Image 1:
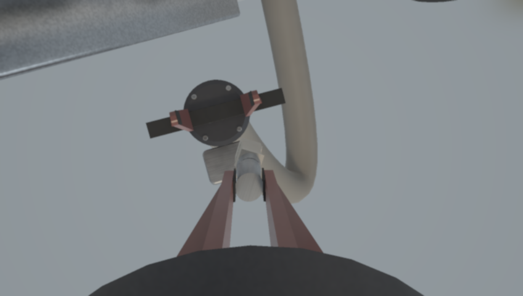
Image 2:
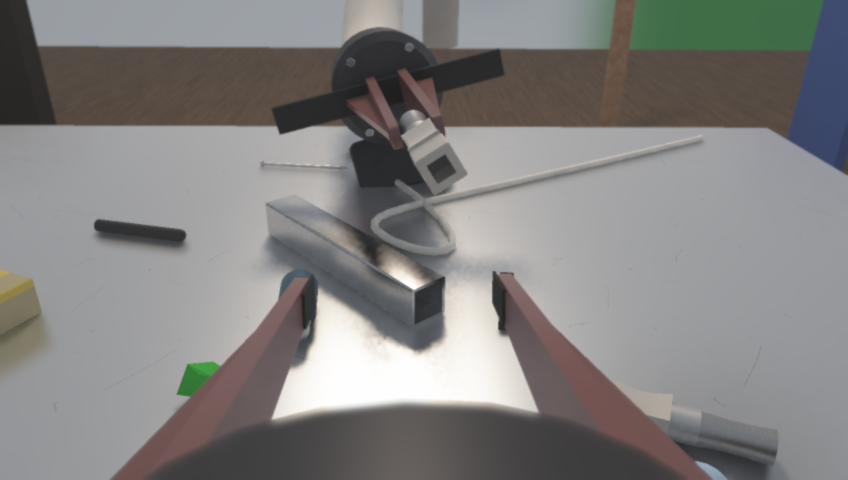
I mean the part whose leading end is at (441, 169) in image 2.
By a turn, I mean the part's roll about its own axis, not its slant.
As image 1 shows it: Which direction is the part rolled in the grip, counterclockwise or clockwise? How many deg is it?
18° clockwise

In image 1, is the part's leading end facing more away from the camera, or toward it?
away
